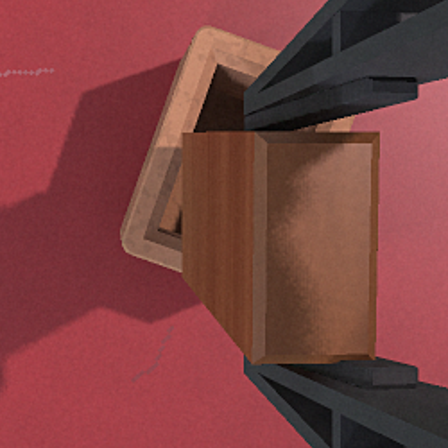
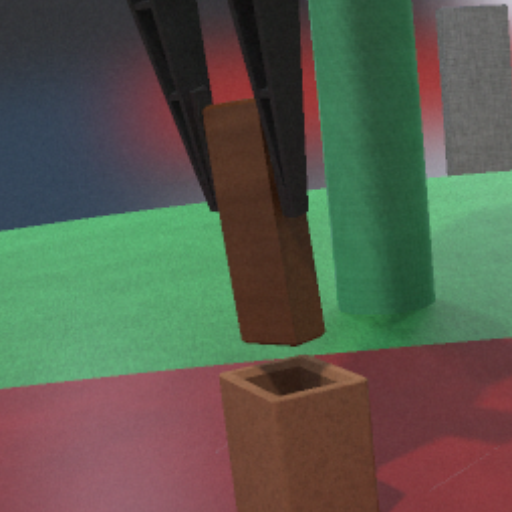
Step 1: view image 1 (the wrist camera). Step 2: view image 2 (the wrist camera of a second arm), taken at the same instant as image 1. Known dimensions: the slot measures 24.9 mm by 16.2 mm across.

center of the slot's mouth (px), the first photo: [242, 166]
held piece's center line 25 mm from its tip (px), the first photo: [250, 218]
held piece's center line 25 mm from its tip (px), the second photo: [266, 239]

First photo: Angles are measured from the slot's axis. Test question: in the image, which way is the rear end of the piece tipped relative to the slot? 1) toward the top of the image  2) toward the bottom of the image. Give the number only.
2

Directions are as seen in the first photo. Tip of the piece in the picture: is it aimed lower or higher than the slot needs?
higher

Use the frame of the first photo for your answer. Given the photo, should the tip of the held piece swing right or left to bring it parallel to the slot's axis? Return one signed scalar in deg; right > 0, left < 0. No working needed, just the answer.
2

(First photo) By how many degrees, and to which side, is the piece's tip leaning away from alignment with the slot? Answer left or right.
2 degrees, left
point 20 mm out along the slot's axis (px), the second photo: [281, 293]
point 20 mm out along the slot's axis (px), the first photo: [262, 163]
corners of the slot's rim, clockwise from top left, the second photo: [239, 372], [298, 359], [344, 378], [282, 393]
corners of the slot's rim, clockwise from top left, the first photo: [218, 62], [327, 101], [267, 270], [158, 231]
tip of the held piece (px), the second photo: [283, 340]
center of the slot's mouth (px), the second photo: [290, 375]

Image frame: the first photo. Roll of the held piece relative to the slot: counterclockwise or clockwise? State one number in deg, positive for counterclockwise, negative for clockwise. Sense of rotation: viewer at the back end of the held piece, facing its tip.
20

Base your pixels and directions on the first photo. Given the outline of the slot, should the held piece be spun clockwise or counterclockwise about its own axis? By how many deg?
20° clockwise

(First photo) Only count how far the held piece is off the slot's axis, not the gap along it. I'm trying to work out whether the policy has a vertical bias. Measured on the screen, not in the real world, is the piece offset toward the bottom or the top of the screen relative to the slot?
Bottom

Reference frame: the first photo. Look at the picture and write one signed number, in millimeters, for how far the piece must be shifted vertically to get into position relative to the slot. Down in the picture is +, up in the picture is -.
-5.2 mm
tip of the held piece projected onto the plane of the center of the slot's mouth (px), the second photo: [287, 369]
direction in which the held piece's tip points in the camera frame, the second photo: [0.13, 0.93, 0.34]
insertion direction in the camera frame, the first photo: [-0.03, -0.04, 1.00]
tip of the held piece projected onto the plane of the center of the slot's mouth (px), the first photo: [214, 203]
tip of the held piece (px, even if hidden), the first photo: [219, 204]
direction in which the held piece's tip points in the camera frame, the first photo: [-0.07, -0.09, 0.99]
